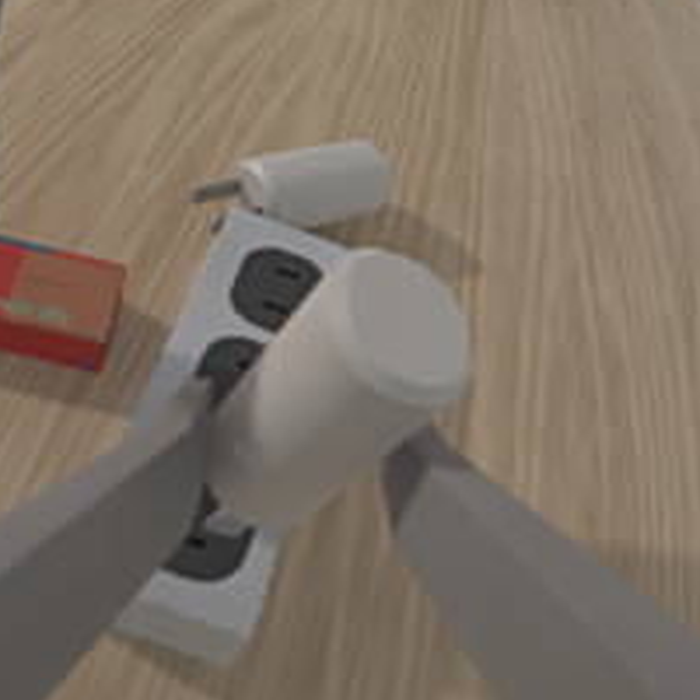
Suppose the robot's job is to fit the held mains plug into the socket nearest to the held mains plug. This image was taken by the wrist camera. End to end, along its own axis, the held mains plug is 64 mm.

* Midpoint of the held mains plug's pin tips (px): [223, 500]
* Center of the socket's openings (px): [199, 512]
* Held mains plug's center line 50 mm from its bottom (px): [356, 370]
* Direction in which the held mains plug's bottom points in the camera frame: [-0.44, 0.57, 0.69]
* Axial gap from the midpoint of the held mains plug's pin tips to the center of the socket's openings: 7.5 mm
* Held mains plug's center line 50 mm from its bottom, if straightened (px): [294, 342]
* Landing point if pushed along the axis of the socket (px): [215, 516]
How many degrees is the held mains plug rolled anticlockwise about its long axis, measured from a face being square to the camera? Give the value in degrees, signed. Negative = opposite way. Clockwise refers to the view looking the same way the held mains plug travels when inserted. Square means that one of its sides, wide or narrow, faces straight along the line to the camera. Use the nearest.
35.2
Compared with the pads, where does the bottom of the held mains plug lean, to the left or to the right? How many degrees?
Left, 25.0°
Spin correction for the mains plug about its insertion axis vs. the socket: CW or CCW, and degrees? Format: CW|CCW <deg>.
CW 12.0
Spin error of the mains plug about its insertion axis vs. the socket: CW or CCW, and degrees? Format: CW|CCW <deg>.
CCW 12.0
